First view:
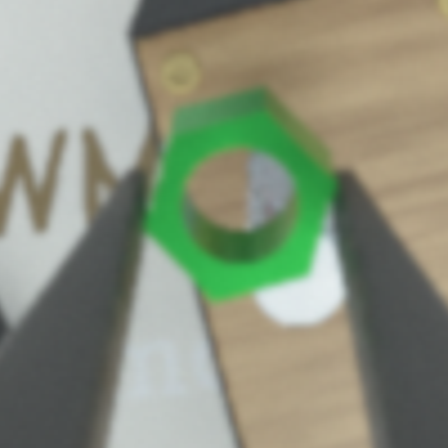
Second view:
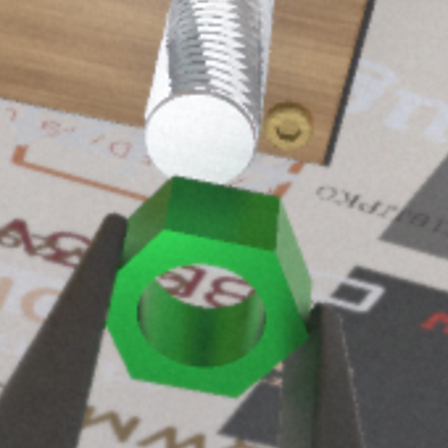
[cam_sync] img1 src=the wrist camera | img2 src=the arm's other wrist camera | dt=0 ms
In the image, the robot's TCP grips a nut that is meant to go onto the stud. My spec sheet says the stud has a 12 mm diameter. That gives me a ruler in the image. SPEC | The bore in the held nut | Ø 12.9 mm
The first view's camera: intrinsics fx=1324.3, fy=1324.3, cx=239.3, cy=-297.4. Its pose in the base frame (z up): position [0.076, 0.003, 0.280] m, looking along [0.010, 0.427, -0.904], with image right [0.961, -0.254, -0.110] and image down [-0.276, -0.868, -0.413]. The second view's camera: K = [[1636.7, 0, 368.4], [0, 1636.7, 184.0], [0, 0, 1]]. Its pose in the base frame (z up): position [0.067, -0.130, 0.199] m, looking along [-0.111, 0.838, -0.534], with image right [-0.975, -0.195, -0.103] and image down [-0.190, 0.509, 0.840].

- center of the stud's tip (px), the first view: [299, 278]
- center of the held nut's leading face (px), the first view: [240, 174]
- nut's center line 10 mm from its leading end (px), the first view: [239, 206]
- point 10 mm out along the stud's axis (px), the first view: [303, 317]
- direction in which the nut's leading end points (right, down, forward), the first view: [0.00, 0.00, 1.00]
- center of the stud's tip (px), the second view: [200, 141]
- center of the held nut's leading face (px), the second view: [209, 258]
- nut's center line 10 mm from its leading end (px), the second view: [201, 316]
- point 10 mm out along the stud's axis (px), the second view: [191, 196]
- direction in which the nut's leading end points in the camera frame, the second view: [0.00, -0.54, 0.84]
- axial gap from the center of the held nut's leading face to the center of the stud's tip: 0.2 mm
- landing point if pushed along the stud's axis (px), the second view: [209, 257]
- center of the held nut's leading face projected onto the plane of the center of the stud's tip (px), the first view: [240, 173]

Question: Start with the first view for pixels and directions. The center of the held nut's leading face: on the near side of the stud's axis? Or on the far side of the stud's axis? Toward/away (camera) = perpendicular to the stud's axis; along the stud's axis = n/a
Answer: near side

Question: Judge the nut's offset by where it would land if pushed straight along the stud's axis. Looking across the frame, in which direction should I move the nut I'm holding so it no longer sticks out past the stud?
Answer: To the right.

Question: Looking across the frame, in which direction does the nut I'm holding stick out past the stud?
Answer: To the left.

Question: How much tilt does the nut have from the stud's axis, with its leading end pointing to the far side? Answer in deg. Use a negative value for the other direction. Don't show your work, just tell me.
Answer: 0.0
